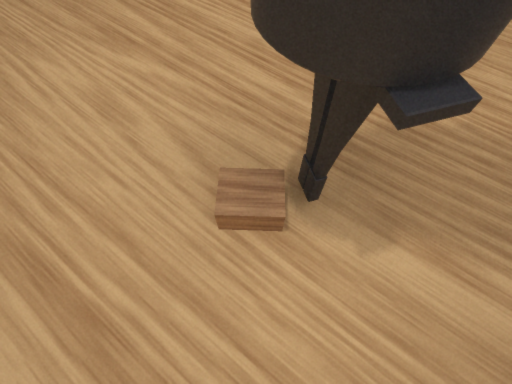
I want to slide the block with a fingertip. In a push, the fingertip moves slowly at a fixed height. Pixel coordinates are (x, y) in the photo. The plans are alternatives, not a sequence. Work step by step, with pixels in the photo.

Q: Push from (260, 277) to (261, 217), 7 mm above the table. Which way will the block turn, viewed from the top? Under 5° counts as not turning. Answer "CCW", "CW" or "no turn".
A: Center of mass: (251, 199)
Looking along the push, its line passes 7 mm right of the center of mass.
Pushing on the right turns it counterclockwise.
Answer: CCW

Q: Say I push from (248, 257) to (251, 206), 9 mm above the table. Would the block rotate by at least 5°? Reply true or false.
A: Center of mass: (251, 199)
The line of the push goes through the center of mass.
That leaves almost no lever to turn it.
Answer: false

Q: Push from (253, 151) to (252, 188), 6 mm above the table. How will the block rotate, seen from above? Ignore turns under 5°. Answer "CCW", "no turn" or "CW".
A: Center of mass: (251, 199)
The line of the push goes through the center of mass.
That leaves almost no lever to turn it.
Answer: no turn
